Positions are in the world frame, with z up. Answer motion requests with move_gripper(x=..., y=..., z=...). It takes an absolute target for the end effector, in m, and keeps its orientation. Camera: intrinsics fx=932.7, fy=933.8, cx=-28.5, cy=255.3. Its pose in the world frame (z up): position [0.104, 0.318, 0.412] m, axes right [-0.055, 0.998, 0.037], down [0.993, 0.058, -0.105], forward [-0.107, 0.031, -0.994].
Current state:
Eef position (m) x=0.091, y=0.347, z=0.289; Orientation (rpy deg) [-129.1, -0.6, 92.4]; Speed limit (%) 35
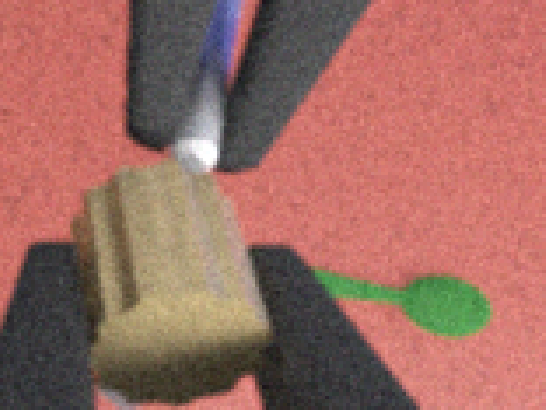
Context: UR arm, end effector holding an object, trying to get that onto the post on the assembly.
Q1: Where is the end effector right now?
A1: x=0.091, y=0.347, z=0.289

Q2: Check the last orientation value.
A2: [-129.1, -0.6, 92.4]
